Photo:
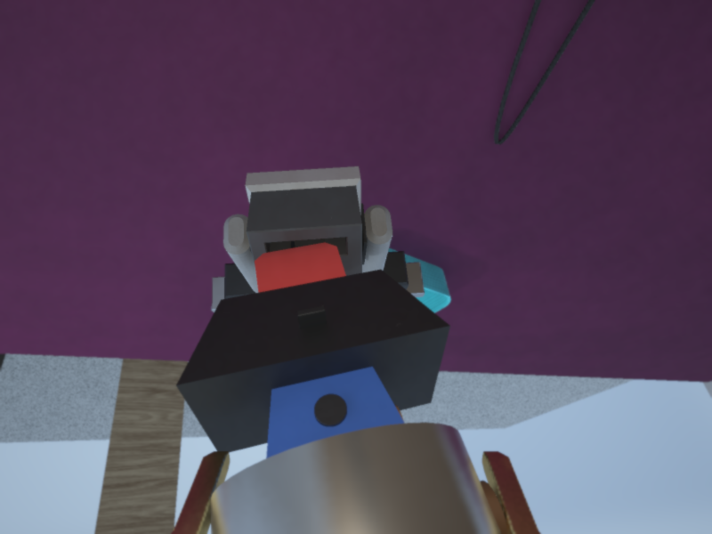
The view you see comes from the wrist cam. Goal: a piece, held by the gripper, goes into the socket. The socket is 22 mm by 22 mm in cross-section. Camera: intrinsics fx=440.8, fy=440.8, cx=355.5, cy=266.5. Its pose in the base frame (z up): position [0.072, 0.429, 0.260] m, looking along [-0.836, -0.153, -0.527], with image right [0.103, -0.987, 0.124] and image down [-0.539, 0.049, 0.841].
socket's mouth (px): [309, 268]
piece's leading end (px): [297, 268]
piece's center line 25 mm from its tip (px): [313, 340]
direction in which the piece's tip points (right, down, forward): [-0.24, -0.71, 0.67]
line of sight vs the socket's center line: 45.7 degrees
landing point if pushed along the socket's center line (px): [297, 265]
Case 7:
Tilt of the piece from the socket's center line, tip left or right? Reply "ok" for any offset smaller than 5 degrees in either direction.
left
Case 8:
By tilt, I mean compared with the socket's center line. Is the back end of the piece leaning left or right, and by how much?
Right, 8.8°
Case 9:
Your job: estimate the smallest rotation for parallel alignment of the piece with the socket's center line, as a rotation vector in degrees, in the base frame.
[-9, 0, 2]
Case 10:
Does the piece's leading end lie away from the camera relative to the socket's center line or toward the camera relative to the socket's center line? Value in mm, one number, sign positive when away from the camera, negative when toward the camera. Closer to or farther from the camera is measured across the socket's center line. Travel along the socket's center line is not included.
-1.4
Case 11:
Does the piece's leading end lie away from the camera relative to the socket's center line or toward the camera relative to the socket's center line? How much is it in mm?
1.4 mm toward
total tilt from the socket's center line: 8.9 degrees
